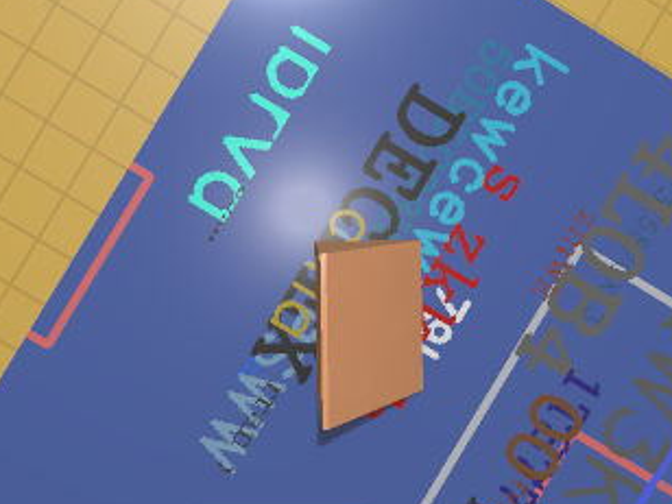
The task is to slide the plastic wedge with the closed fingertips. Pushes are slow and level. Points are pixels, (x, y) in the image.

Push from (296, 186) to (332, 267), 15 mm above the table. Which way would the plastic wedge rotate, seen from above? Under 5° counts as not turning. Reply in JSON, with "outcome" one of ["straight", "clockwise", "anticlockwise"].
{"outcome": "straight"}
